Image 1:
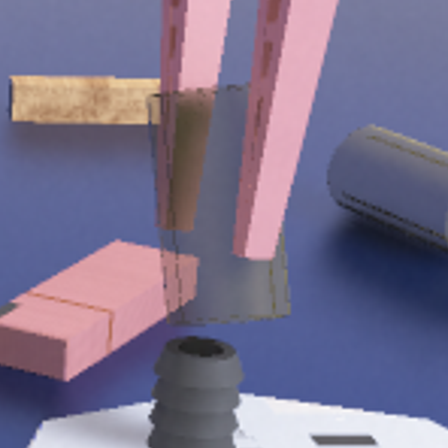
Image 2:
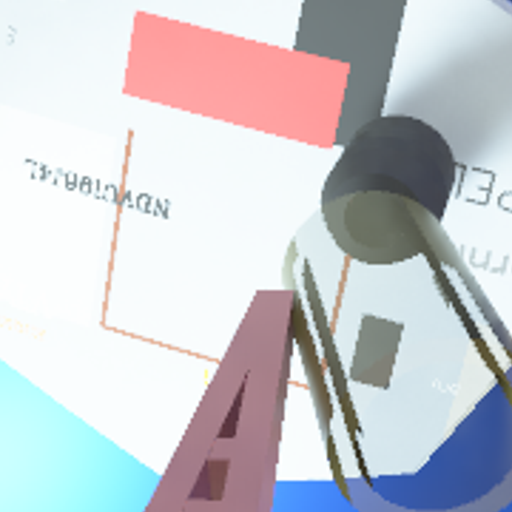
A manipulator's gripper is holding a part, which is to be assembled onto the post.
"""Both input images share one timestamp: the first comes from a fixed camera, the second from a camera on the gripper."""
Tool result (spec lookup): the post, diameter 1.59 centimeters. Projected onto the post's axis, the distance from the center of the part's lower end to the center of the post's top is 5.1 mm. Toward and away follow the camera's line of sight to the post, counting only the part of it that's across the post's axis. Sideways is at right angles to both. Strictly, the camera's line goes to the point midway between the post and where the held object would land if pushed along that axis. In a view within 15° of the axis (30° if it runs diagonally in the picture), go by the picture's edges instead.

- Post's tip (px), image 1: (200, 348)
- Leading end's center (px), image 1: (228, 320)
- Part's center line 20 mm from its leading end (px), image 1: (218, 208)
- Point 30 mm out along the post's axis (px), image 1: (216, 188)
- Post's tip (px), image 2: (375, 219)
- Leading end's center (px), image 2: (368, 272)
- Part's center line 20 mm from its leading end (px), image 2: (398, 342)
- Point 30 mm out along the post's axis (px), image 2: (325, 324)
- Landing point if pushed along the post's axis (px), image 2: (375, 256)
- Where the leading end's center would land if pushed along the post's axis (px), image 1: (226, 346)
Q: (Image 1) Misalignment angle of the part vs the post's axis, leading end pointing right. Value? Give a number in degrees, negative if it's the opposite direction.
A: 10
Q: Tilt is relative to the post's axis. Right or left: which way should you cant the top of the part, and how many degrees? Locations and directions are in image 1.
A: Right, 10 degrees
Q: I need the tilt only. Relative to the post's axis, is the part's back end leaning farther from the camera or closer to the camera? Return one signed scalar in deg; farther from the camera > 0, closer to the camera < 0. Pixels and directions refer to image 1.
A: 16
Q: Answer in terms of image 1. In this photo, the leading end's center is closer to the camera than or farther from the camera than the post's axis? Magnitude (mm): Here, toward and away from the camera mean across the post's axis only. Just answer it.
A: 2.4 mm farther
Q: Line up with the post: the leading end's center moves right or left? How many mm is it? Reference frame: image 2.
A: 1.9 mm left
